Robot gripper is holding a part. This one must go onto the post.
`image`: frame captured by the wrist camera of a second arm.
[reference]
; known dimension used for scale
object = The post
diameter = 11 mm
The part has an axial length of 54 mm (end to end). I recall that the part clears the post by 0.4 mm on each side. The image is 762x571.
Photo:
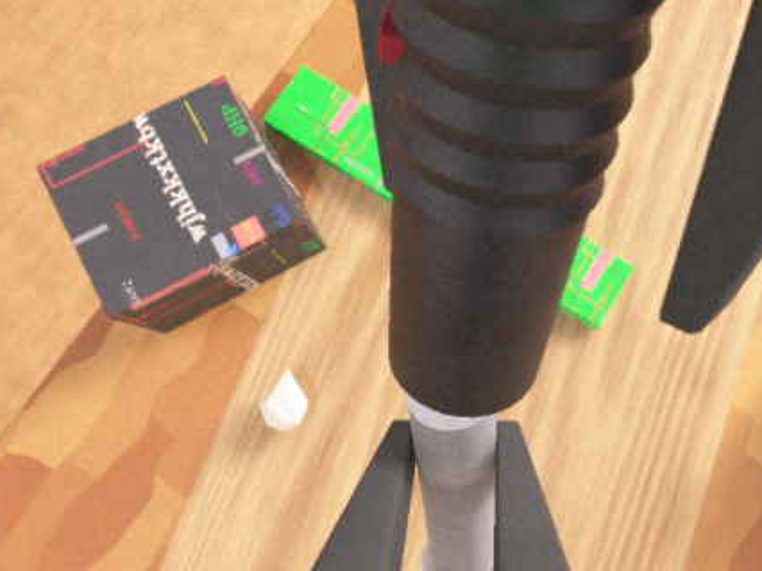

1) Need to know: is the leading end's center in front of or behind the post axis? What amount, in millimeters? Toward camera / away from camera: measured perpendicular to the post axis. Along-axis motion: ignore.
in front, 7 mm

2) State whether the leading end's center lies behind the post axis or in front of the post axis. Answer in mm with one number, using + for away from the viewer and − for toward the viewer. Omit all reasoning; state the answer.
-7

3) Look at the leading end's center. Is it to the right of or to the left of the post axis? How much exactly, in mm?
right, 2 mm

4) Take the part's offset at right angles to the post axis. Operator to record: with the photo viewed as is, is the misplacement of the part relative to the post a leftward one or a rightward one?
Rightward

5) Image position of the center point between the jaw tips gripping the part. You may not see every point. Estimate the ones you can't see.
(540,246)

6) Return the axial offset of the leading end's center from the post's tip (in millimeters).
15 mm

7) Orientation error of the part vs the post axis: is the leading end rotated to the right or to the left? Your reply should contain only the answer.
left

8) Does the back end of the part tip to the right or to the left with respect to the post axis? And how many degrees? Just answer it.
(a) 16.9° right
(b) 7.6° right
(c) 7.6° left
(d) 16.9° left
b

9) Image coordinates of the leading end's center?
(464,353)

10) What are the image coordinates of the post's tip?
(451,394)

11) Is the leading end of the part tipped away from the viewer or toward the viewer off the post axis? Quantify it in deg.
away, 7.4°

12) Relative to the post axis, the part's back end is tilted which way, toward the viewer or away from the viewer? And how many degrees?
toward, 7.4°

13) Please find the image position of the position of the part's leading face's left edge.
(387,352)

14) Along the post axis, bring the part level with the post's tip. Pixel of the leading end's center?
(469,440)
